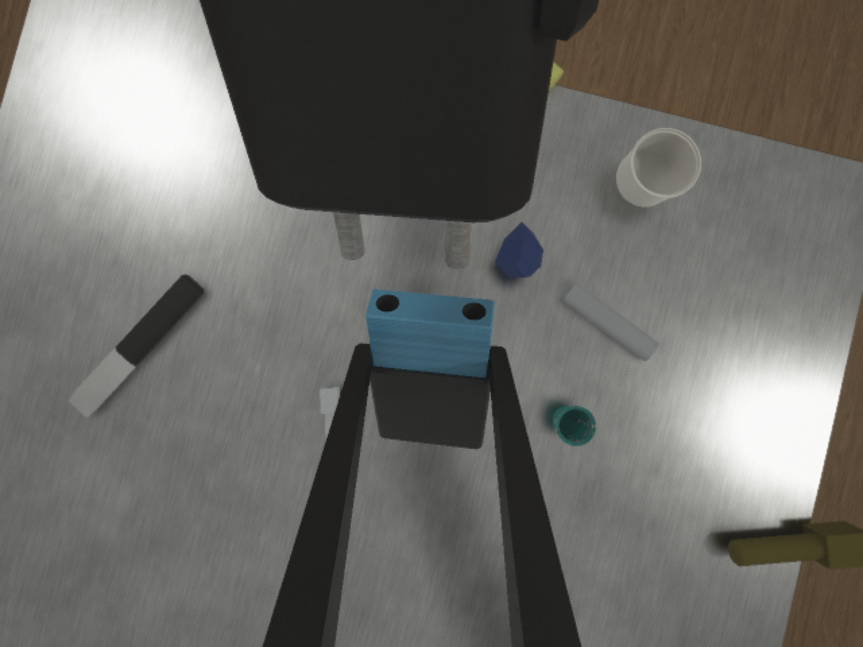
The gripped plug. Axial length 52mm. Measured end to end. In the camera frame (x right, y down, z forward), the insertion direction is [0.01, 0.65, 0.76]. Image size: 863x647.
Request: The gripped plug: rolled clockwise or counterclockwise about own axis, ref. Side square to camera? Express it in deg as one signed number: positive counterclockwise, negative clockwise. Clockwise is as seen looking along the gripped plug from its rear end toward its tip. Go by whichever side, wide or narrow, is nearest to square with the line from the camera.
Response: -12

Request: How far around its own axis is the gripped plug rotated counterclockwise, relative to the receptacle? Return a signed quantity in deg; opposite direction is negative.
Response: 0

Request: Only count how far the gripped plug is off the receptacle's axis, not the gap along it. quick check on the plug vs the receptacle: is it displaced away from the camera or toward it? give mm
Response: toward the camera, 6.2 mm

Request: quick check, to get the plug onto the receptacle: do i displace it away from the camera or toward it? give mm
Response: away from the camera, 6.2 mm

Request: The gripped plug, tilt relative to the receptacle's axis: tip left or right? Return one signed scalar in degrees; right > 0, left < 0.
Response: 0

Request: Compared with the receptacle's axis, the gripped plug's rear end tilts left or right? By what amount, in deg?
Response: 0°
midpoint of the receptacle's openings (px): (430, 307)
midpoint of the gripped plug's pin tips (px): (404, 258)
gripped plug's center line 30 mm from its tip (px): (393, 94)
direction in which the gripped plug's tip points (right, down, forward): [0.01, 0.65, 0.76]
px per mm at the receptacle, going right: 4.6
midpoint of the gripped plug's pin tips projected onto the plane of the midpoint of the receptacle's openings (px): (409, 329)
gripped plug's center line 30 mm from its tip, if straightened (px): (394, 94)
